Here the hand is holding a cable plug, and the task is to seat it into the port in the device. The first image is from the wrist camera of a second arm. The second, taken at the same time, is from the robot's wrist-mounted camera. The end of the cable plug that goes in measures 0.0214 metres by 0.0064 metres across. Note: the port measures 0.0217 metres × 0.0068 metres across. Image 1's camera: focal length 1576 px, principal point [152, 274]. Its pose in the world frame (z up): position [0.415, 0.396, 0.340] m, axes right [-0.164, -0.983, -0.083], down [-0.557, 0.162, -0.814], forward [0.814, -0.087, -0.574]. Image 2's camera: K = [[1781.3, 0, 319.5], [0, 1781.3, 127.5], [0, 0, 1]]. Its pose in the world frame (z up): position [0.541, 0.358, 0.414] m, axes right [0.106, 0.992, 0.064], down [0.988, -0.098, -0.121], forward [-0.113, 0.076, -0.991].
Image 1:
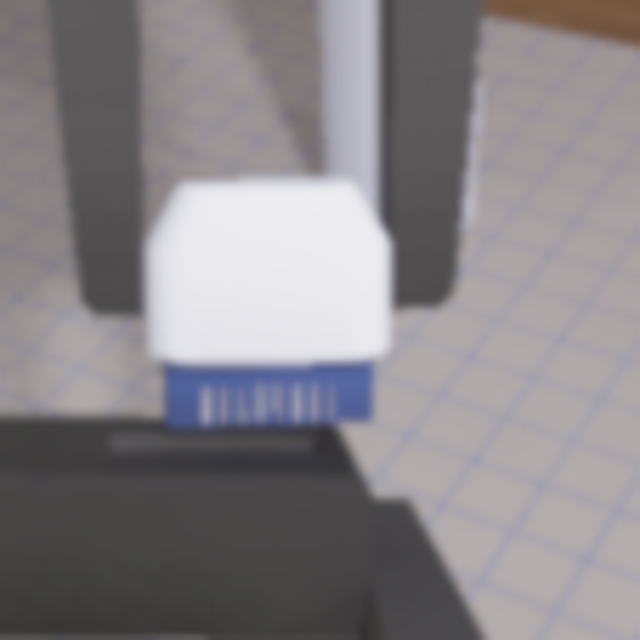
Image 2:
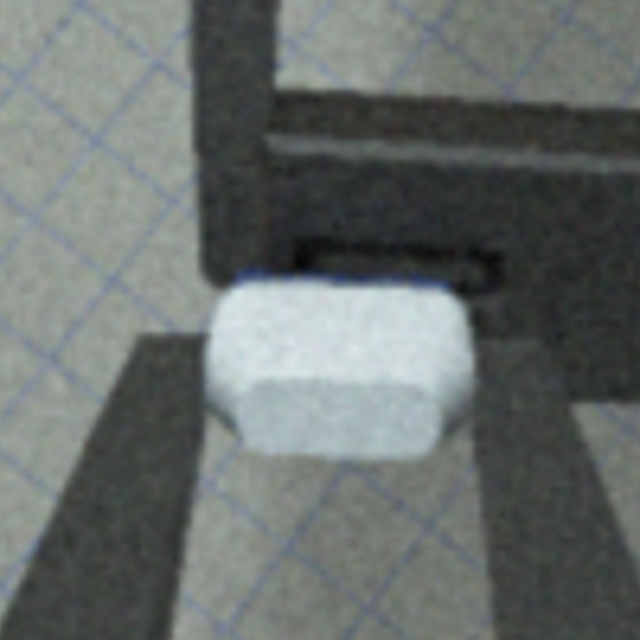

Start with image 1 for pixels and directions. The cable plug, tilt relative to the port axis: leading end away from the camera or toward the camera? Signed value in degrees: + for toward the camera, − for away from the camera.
-2
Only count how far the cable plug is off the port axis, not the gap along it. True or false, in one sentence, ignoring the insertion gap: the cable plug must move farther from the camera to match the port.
False, it must not move farther from the camera.
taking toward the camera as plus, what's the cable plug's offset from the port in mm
-3 mm
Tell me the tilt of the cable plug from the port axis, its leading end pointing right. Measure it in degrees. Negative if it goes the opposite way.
+2
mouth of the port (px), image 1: [213, 443]
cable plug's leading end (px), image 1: [266, 417]
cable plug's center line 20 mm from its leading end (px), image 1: [265, 224]
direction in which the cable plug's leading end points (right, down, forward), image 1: [0.02, 0.99, 0.16]
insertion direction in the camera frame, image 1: [-0.01, 0.99, 0.13]
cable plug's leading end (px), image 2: [341, 304]
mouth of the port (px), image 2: [399, 273]
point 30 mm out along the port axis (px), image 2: [395, 422]
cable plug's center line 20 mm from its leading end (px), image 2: [339, 397]
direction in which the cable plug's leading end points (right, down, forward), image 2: [0.02, -0.32, 0.95]
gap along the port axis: 0.002 m
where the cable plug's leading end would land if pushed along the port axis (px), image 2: [342, 295]
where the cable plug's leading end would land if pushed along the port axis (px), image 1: [266, 437]
